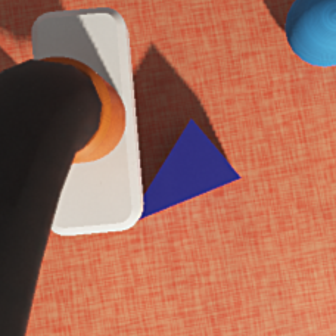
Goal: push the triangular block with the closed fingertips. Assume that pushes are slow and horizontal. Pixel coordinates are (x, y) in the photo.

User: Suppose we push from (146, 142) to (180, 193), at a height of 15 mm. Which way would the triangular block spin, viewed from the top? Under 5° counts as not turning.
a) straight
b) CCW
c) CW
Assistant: b
